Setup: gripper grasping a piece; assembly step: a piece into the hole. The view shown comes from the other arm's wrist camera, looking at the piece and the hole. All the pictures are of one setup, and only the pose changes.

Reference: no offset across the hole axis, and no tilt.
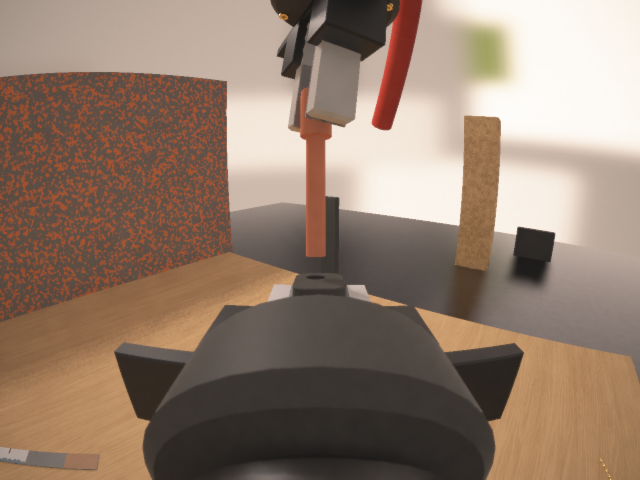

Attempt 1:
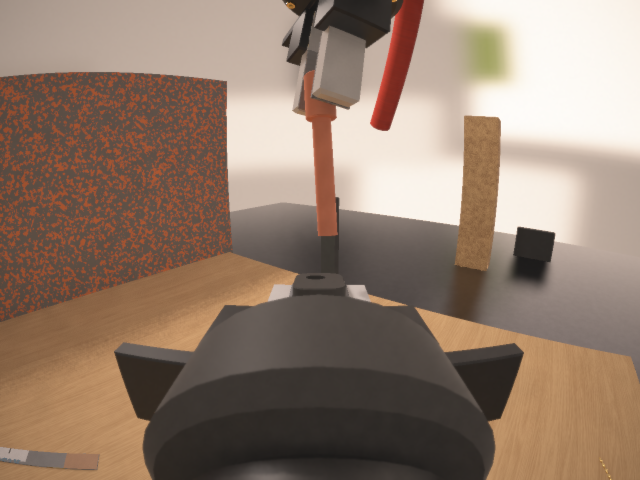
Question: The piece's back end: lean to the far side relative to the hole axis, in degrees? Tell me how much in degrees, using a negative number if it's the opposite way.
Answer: -1
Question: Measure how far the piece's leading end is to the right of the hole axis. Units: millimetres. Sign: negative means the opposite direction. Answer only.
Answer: 4.8
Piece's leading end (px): [327, 235]
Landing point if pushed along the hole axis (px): [327, 276]

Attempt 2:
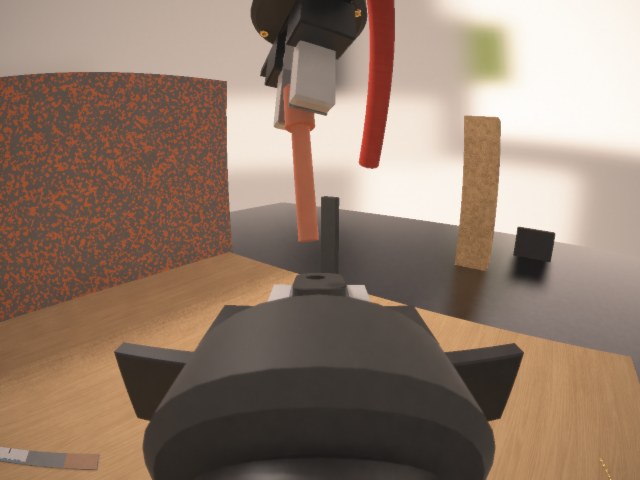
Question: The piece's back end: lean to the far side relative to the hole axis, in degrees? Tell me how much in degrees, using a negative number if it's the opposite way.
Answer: 10
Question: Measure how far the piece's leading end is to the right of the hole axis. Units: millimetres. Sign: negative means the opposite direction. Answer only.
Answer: -2.7
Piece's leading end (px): [308, 240]
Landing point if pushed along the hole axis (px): [308, 279]

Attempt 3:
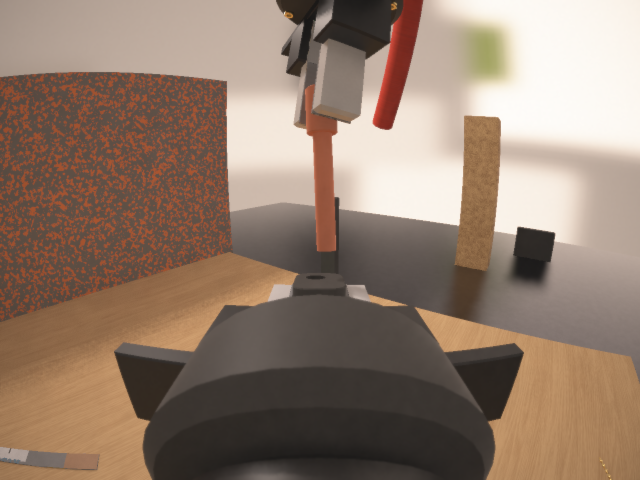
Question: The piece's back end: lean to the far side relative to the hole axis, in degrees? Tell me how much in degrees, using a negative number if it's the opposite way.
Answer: -1
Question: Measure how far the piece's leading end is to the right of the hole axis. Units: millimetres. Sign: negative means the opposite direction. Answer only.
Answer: 4.4
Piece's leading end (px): [326, 250]
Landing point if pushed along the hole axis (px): [326, 276]

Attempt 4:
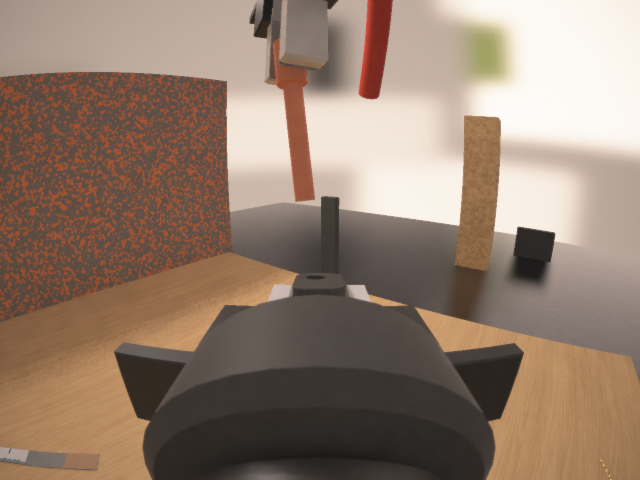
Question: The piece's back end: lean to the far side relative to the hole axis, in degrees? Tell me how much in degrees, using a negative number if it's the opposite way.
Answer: -3
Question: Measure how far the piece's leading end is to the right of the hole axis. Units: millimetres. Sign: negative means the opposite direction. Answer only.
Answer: -4.1
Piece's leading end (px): [305, 200]
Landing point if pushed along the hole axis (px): [305, 278]

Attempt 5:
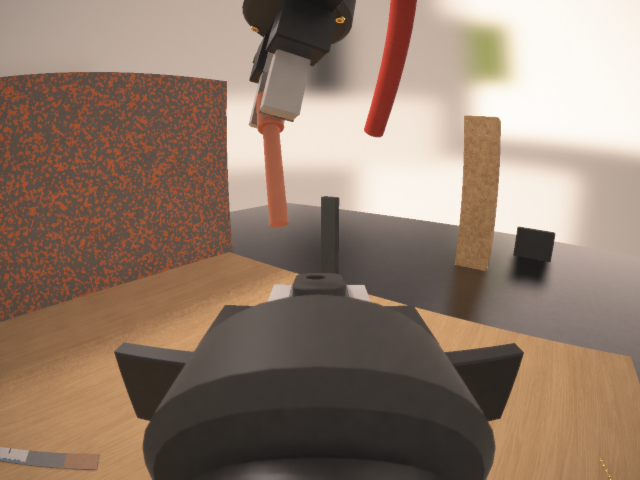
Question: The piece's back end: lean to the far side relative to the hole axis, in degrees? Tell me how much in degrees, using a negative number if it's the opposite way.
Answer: 20
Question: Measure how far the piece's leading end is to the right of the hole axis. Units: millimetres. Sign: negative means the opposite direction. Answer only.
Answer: -14.6
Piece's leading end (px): [279, 224]
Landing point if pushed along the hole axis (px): [279, 275]

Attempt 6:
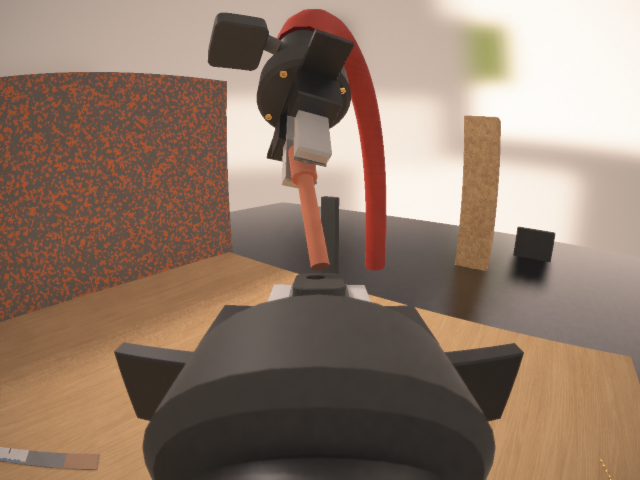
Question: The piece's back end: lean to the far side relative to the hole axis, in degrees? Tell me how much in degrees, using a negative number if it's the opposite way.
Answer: 33
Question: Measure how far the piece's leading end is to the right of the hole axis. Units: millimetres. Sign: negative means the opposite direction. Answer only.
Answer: 1.9
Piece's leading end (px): [320, 266]
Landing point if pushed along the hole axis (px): [320, 275]

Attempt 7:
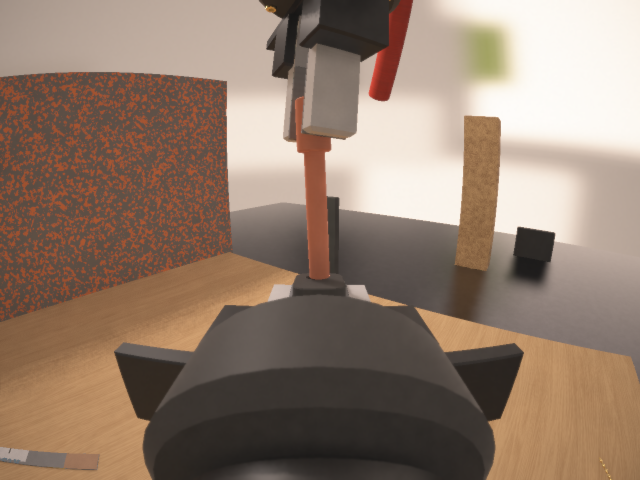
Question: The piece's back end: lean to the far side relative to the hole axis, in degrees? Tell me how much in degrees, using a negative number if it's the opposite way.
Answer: -6
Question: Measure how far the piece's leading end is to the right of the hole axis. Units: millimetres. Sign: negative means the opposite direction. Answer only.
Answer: 1.6
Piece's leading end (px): [319, 276]
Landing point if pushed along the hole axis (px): [319, 279]
